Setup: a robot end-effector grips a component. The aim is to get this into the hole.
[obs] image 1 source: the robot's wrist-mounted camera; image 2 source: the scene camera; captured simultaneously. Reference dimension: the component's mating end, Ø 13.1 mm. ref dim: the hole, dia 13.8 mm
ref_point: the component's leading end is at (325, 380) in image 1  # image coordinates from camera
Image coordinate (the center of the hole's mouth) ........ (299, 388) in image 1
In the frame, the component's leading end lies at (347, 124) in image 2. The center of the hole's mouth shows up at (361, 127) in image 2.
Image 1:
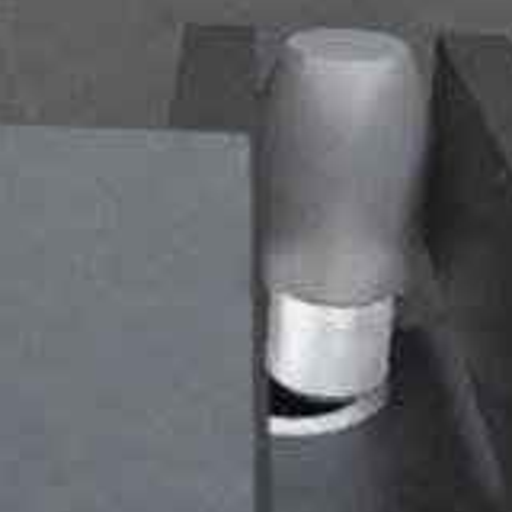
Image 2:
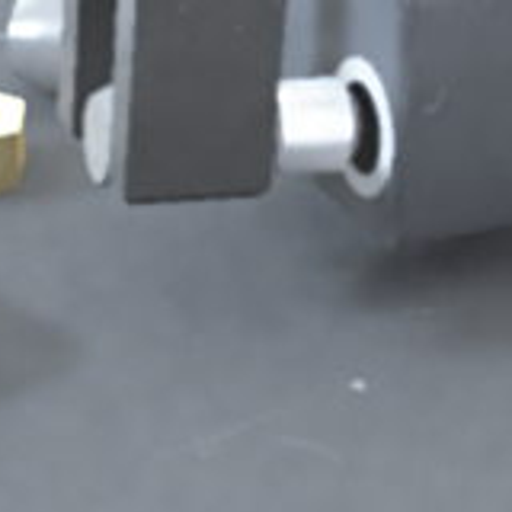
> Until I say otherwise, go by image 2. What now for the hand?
Tilt the component's rear end 5° down in the image and 4° toward the camera, pivoting on its tip. Move the component 1 mm down in the image and 3 mm toward the camera. Then push it straight in.
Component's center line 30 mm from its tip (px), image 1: (342, 119)
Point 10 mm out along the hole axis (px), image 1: (294, 303)
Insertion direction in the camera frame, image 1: [0.06, 0.96, 0.27]
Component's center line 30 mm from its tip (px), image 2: (149, 135)
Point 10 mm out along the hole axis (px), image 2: (297, 137)
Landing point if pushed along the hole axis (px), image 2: (351, 123)
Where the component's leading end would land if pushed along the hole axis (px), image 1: (325, 385)
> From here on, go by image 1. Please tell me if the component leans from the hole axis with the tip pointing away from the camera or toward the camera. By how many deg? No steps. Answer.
Away, 3°
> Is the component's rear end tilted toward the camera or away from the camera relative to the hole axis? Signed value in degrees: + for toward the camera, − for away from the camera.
3
